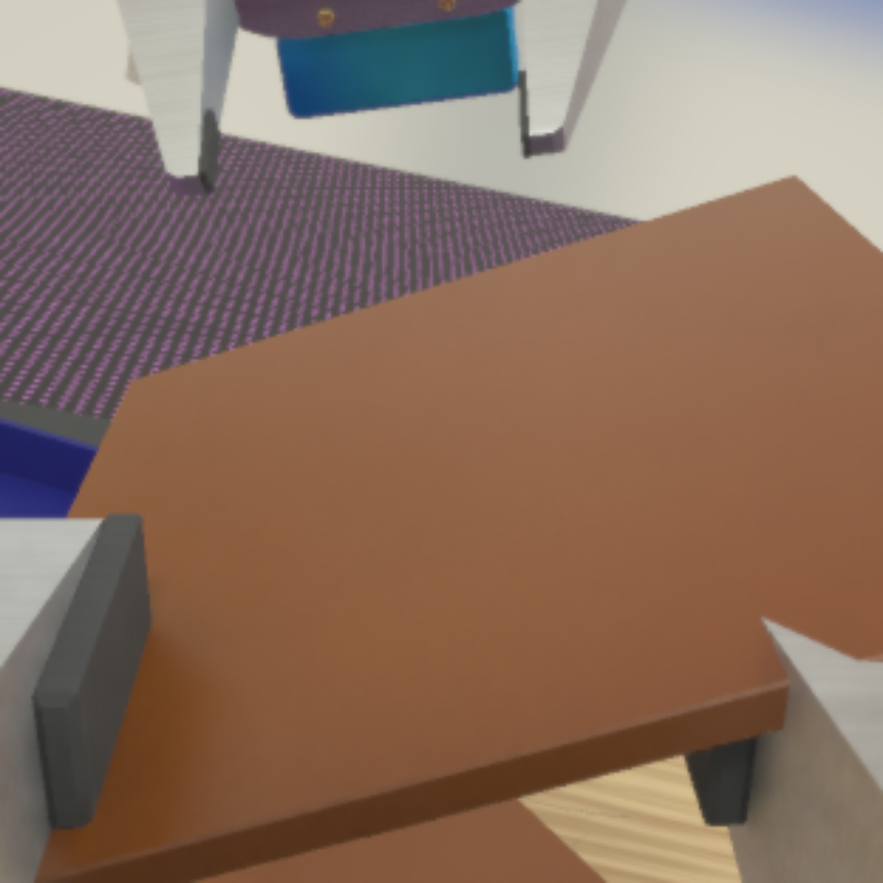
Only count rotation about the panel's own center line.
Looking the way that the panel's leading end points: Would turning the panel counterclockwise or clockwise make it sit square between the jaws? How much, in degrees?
17 degrees clockwise

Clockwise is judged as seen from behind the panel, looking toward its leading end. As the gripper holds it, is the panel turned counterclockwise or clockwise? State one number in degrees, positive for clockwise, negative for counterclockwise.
-17
